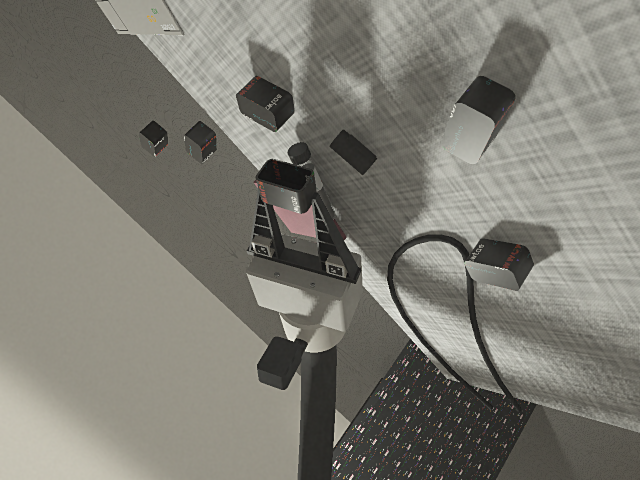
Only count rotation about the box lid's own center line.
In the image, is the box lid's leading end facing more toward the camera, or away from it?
Toward
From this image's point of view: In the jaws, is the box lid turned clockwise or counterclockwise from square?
Clockwise
